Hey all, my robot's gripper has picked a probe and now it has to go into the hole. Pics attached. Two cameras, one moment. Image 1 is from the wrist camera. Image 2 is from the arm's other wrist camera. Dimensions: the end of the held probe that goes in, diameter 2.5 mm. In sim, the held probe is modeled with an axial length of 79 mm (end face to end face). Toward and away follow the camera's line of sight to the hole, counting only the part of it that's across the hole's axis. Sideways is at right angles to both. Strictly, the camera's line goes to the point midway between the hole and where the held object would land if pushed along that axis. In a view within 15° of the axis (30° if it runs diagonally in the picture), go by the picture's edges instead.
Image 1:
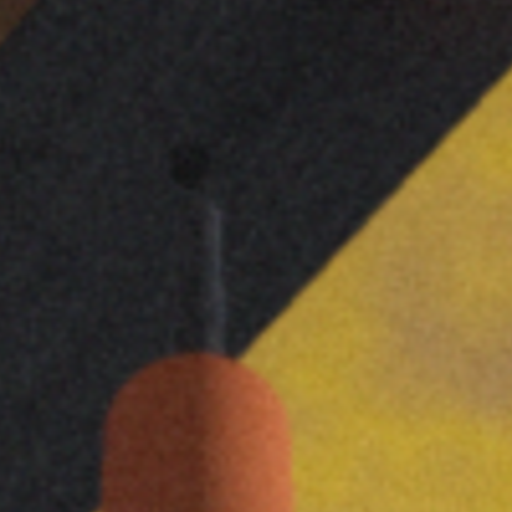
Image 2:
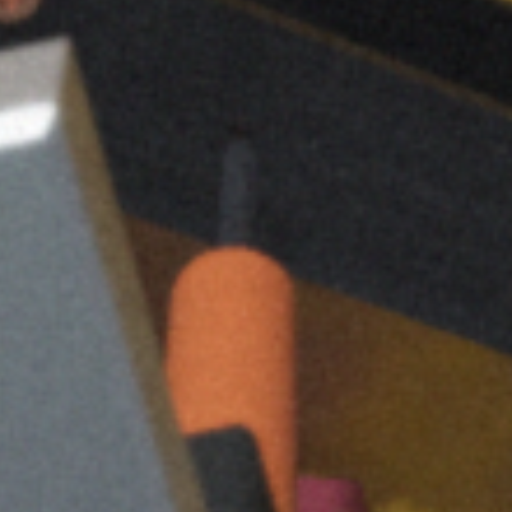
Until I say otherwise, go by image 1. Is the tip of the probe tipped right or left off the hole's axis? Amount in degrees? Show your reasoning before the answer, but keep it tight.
Tip at [197, 193]
30 mm back along its center line: [197, 449]
If it were straight, that would be at [86, 433]
The difference has a component of 107.3 px right
At about 21.44 px/mm, that's 107.3 / 21.44 = 5.0 mm
Its rear end leans asin(5.0 / 30) = 10° that way, so its tip points left
So: Left, 10°
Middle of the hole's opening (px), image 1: [188, 165]
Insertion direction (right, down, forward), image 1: [0.19, -0.49, 0.85]
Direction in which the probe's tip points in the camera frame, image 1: [0.02, -0.52, 0.85]
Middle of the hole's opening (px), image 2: [242, 126]
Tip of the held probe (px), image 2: [240, 140]
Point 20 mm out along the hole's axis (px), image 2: [244, 272]
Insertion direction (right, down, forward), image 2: [-0.05, -0.58, 0.81]
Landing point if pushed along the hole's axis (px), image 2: [239, 114]
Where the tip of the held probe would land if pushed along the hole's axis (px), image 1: [209, 167]
